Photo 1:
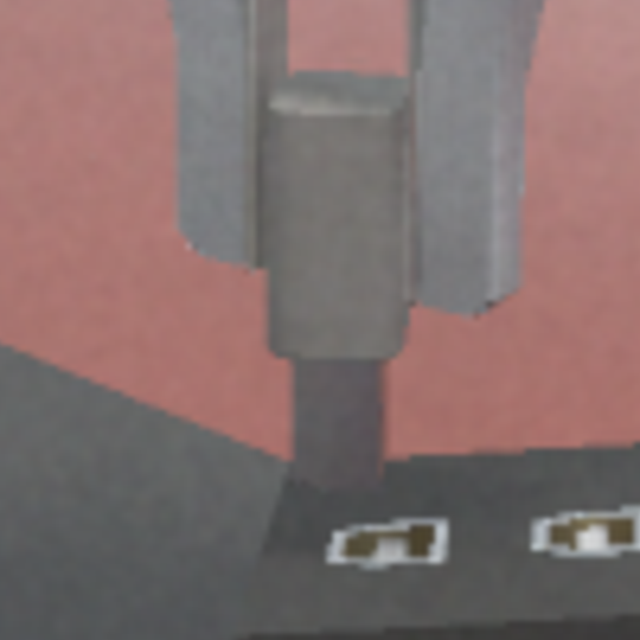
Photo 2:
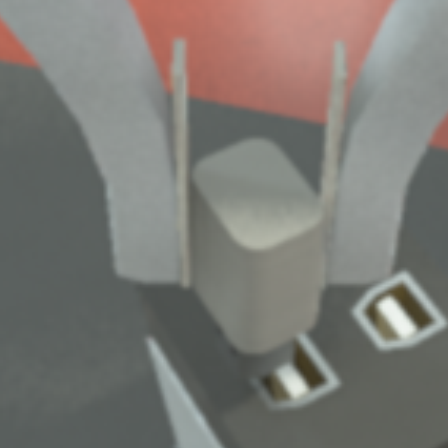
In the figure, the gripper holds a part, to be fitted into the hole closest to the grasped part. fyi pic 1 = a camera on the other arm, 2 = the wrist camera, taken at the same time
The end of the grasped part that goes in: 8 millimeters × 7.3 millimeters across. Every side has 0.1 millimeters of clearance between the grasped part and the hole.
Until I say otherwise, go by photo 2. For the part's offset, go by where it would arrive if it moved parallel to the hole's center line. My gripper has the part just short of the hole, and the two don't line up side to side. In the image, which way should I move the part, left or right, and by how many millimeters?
Right, 4.2 mm
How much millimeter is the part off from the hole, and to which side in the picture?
4.2 mm to the left
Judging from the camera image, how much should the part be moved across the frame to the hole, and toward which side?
4.2 mm toward the right
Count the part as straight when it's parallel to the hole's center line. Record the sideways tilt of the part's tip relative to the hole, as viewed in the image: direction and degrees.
Left, 6°
